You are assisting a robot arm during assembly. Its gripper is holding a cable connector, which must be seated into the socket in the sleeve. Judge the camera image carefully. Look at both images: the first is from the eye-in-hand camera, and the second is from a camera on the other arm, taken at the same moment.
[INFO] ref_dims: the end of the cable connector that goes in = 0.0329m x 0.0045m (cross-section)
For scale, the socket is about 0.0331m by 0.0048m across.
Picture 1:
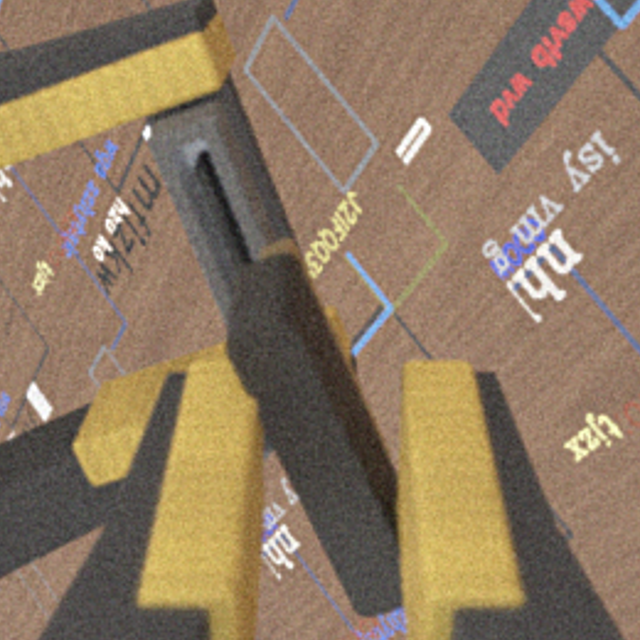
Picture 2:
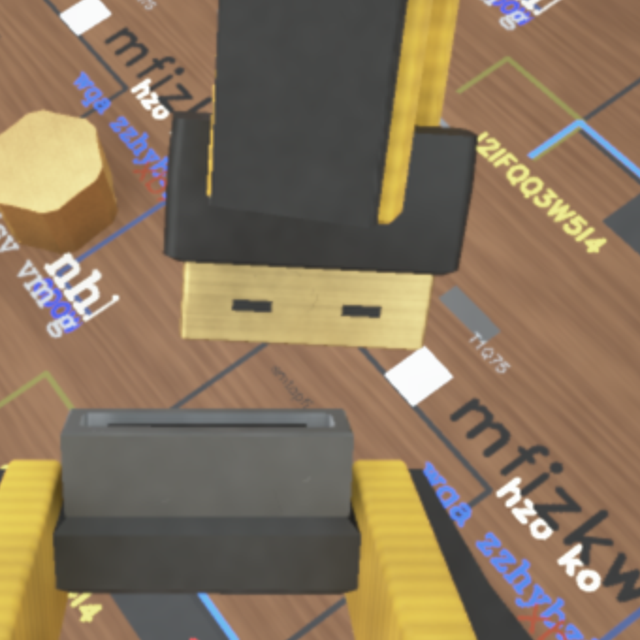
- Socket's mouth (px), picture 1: [236, 263]
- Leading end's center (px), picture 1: [327, 354]
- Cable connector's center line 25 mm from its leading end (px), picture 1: [326, 461]
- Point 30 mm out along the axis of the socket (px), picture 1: [224, 352]
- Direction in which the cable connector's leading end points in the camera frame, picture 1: [-0.01, -0.41, 0.91]
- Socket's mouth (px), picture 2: [207, 420]
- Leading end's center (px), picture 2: [300, 339]
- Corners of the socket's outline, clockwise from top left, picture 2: [83, 413], [331, 413], [335, 427], [78, 426]
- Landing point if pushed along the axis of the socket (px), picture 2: [298, 399]
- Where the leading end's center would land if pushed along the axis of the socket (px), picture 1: [325, 329]
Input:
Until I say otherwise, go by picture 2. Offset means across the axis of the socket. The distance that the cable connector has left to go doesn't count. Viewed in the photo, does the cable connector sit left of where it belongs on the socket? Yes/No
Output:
No
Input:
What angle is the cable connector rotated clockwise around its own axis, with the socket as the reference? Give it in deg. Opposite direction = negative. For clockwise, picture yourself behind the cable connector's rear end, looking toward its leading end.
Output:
-2
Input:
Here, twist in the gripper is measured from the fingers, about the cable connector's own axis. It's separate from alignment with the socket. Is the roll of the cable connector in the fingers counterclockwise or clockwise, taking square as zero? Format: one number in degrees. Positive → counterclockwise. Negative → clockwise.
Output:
22
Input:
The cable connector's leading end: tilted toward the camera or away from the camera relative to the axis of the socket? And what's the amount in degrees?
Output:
Away, 3 deg
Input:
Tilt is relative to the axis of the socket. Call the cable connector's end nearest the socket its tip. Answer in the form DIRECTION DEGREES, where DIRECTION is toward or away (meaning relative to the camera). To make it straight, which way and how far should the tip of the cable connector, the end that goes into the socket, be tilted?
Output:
toward 3
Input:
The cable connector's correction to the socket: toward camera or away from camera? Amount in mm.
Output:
Toward camera, 8.2 mm.
